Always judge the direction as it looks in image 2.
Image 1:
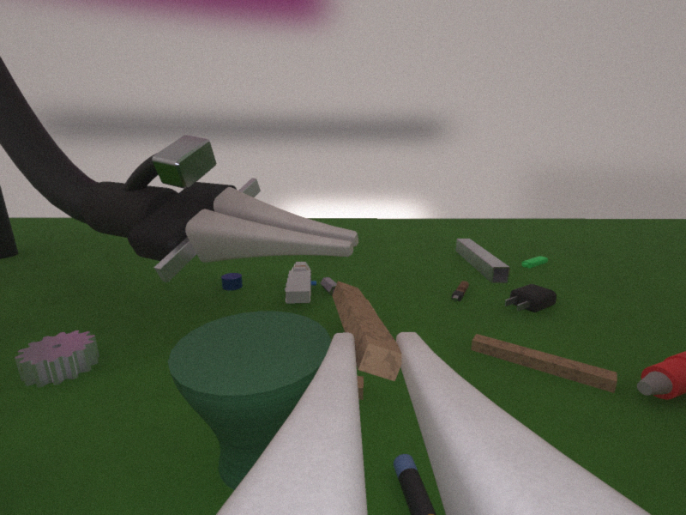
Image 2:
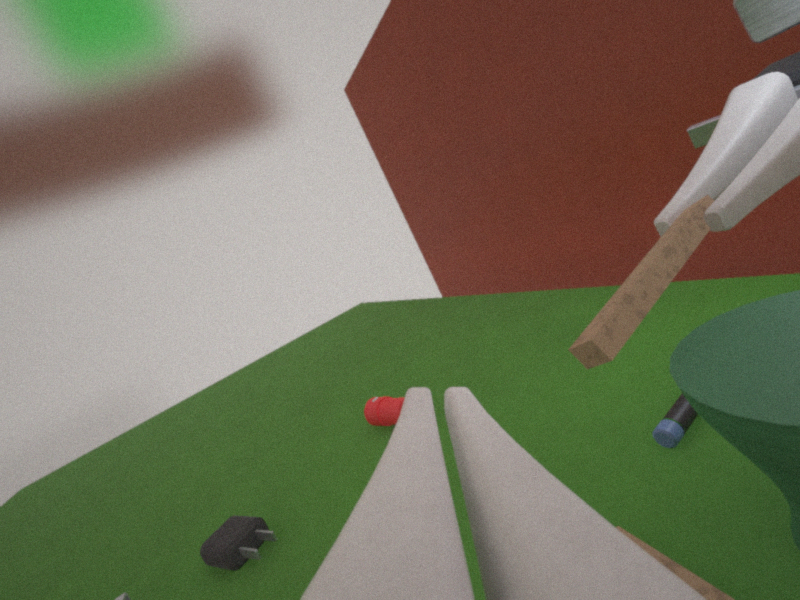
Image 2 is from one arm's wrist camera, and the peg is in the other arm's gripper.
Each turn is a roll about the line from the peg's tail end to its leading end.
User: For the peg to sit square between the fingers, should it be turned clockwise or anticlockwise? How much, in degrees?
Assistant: 21.4 degrees clockwise

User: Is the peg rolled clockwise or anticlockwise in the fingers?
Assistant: anticlockwise
